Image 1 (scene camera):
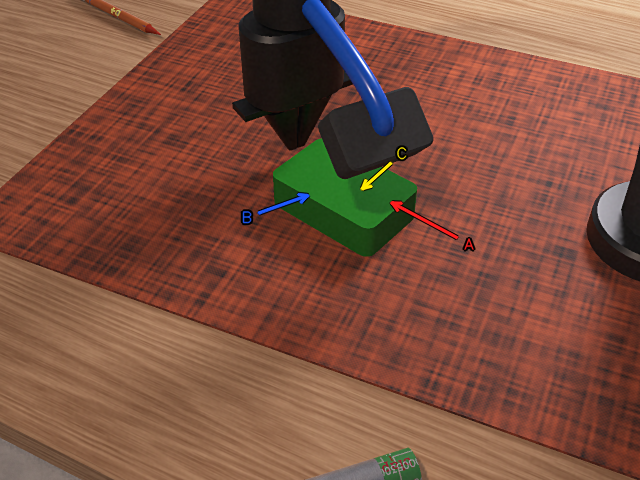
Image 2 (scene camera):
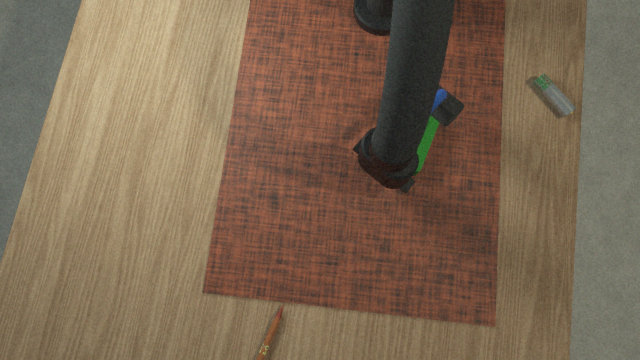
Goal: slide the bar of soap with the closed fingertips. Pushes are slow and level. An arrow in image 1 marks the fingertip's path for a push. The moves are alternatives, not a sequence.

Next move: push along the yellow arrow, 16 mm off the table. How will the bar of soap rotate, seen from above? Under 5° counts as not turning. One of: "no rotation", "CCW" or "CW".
CW

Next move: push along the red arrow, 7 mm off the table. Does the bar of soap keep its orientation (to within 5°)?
No
